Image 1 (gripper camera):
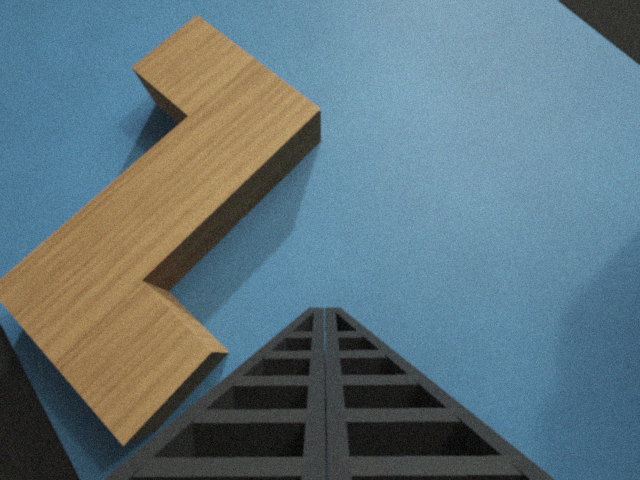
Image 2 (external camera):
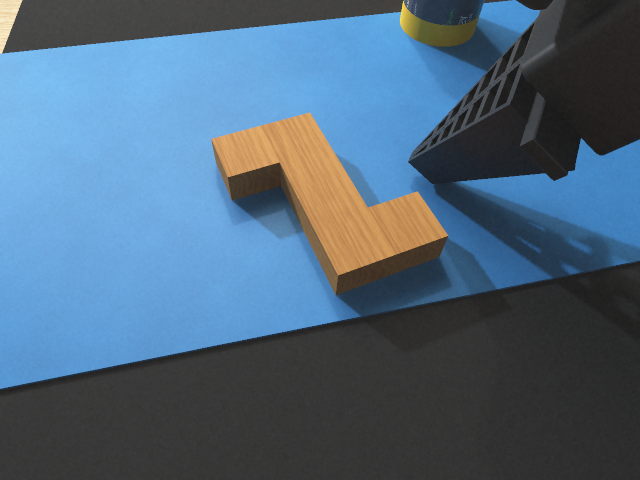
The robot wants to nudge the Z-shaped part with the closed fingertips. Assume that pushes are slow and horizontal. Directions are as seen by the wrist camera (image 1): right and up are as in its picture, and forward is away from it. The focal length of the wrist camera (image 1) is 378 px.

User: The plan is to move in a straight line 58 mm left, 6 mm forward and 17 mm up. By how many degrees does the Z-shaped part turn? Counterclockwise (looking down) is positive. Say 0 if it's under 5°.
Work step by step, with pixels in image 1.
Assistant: The push goes from (324, 337) to (122, 271).
In image 1, it goes mostly left.
The center of mass is at (178, 204). Projected to the push's height, it's at (182, 209).
The push's line passes below the center of mass.
Pushing left, below the center of mass, turns it clockwise.
Answer: -33
